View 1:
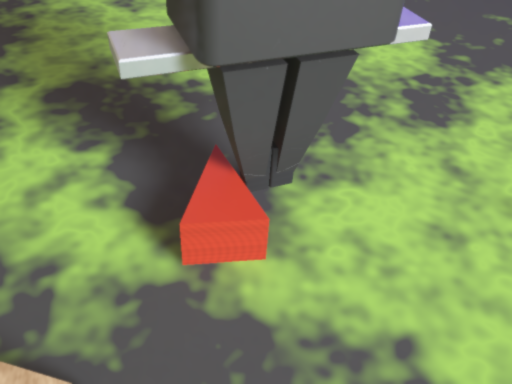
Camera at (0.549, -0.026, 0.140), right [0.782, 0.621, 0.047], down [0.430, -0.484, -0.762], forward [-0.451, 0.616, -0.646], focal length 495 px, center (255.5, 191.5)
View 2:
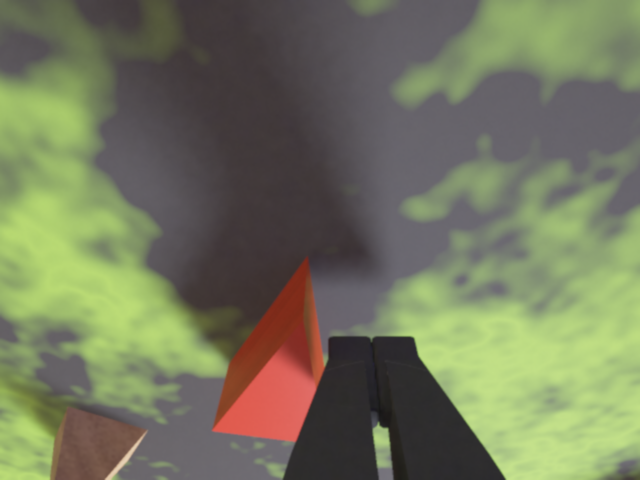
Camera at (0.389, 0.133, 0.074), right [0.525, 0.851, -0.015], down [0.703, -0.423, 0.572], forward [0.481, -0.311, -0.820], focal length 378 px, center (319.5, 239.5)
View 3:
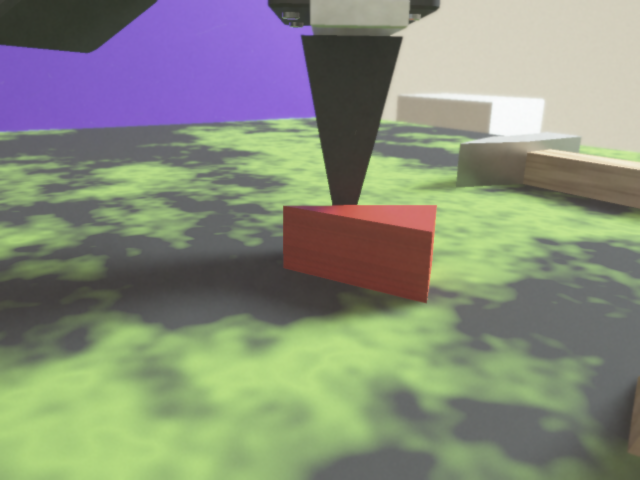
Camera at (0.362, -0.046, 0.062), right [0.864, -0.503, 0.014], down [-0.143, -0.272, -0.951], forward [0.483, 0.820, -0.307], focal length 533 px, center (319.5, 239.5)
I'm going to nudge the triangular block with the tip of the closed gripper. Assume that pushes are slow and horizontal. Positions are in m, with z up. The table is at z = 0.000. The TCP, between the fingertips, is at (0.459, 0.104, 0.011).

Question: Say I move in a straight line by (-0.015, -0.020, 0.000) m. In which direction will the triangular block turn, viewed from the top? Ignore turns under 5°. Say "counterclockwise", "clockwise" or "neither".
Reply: counterclockwise

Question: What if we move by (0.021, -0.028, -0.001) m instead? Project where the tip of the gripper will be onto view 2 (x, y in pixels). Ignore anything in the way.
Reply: (321, 414)
